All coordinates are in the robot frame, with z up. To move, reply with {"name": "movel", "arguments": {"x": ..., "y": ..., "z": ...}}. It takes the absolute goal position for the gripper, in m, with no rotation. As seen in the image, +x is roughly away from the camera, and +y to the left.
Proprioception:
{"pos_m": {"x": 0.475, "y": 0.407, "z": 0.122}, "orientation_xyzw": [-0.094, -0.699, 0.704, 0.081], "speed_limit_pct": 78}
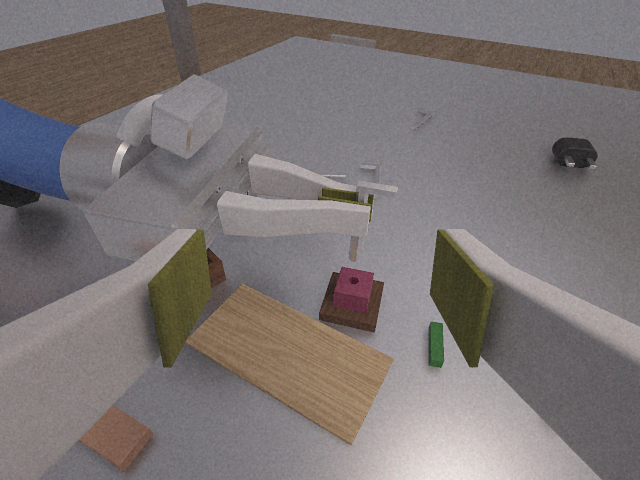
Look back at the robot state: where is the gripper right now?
{"x": 0.475, "y": 0.407, "z": 0.122}
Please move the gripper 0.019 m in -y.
{"name": "movel", "arguments": {"x": 0.475, "y": 0.388, "z": 0.122}}
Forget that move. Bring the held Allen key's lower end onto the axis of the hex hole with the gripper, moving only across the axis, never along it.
{"name": "movel", "arguments": {"x": 0.473, "y": 0.406, "z": 0.122}}
